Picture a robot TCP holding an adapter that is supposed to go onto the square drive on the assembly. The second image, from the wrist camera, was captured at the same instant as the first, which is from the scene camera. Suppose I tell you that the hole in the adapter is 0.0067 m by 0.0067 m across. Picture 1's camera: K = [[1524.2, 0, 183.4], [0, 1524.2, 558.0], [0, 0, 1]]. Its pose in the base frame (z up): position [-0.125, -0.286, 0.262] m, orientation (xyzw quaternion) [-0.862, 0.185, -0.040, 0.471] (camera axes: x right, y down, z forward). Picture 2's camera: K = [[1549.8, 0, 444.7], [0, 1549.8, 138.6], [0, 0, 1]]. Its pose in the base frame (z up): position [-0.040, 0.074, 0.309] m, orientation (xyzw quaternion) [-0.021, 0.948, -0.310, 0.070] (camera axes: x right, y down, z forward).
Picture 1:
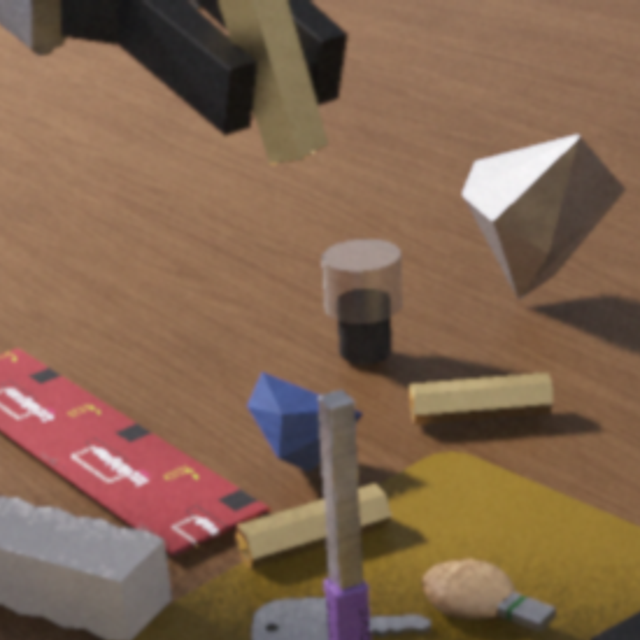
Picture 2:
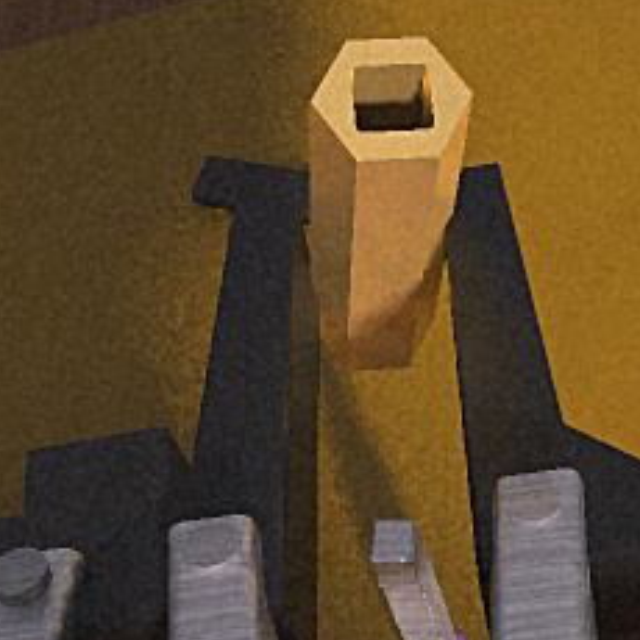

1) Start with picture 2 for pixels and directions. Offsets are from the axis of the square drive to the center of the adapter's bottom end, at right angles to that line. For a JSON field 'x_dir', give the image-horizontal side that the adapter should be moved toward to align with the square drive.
left
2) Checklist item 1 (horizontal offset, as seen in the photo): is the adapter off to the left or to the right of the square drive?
Right
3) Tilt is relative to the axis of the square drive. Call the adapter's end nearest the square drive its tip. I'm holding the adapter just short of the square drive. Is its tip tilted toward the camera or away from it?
Away from the camera.
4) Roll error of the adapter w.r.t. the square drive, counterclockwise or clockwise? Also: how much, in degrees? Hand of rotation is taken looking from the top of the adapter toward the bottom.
10.6 deg counterclockwise
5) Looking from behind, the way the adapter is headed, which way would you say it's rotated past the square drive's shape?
Counterclockwise.
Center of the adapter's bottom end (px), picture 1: (297, 149)
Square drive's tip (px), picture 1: (336, 397)
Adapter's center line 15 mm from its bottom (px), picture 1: (276, 77)
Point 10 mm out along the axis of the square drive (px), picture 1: (333, 357)
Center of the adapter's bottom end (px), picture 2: (373, 320)
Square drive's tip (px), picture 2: (392, 538)
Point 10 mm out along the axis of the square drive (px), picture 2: (381, 510)
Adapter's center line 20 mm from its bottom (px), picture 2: (380, 239)
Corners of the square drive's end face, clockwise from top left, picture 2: (376, 520), (412, 521), (409, 557), (372, 556)
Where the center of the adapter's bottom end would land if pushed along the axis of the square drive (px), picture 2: (438, 525)
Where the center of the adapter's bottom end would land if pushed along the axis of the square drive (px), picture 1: (314, 408)
